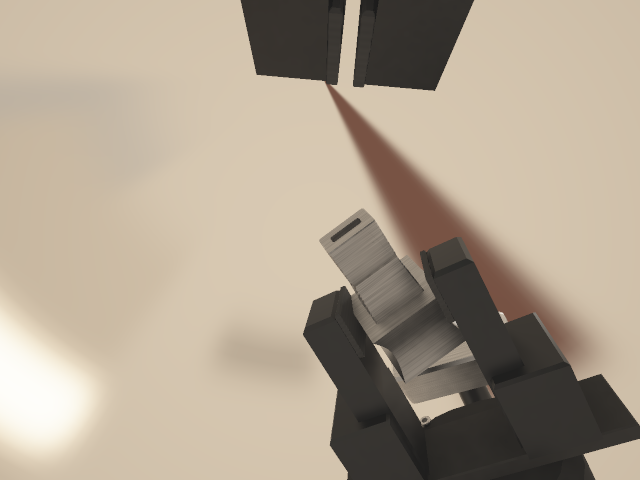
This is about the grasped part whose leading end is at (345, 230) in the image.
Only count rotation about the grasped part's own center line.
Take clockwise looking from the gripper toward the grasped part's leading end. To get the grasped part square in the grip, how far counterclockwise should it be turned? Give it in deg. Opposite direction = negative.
18
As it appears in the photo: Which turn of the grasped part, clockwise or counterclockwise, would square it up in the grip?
Clockwise
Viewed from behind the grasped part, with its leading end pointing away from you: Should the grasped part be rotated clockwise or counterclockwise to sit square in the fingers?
Counterclockwise
